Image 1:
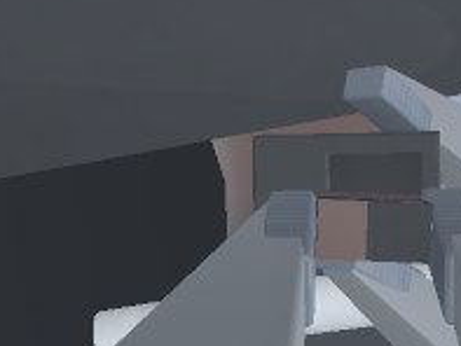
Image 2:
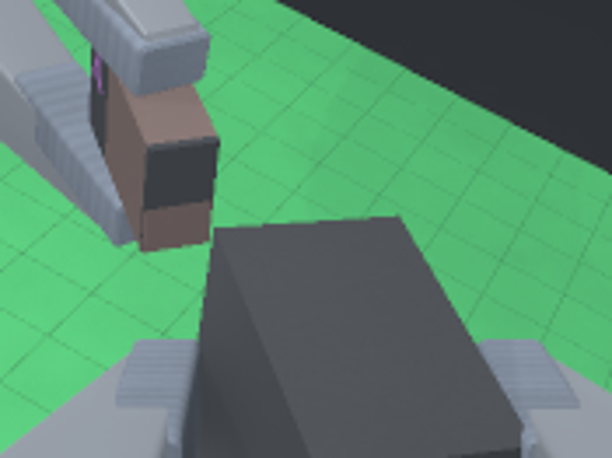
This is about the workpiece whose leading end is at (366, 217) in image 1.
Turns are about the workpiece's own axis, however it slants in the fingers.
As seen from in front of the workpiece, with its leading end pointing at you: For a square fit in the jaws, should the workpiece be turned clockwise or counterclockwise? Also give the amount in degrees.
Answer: 4 degrees clockwise
